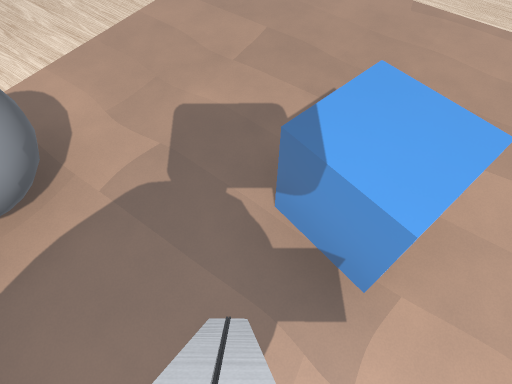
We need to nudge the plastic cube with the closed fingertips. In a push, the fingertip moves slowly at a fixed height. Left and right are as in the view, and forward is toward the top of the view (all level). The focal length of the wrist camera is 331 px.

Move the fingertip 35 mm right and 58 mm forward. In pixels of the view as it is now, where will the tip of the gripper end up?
(317, 178)

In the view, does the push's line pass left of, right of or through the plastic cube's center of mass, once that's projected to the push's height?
Left of it

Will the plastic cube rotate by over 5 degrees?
Yes

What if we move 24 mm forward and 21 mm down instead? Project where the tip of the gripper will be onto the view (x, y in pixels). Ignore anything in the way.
(235, 275)

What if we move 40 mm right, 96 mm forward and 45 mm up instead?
(339, 22)

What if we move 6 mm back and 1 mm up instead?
(227, 346)

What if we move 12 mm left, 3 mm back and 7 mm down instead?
(193, 340)
